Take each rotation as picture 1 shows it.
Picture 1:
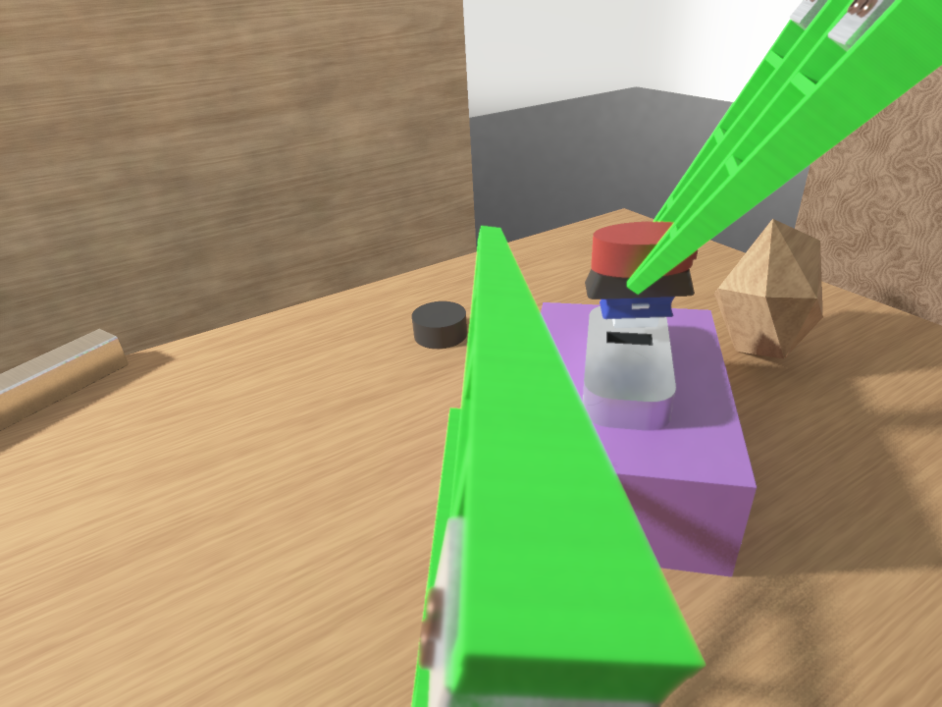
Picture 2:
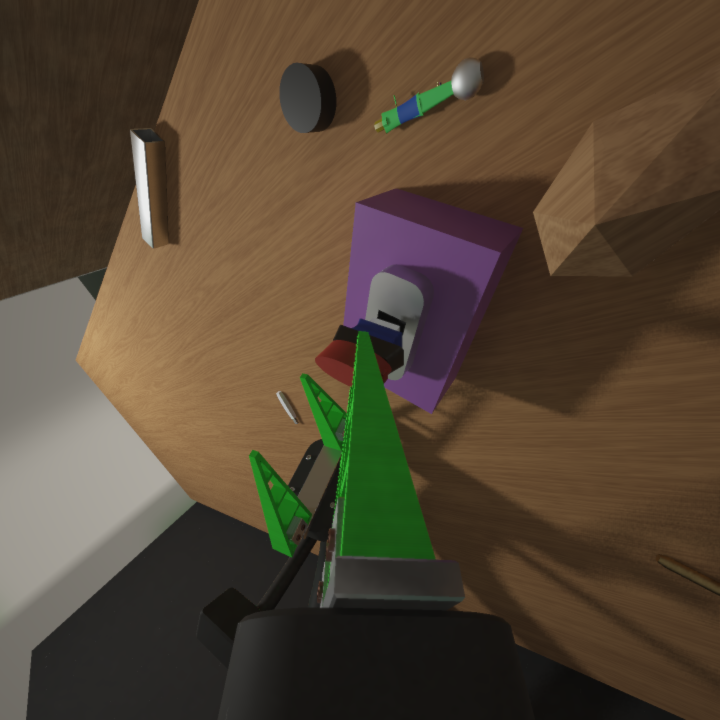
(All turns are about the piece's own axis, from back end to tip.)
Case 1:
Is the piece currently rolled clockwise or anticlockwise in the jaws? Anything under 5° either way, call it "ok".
anticlockwise
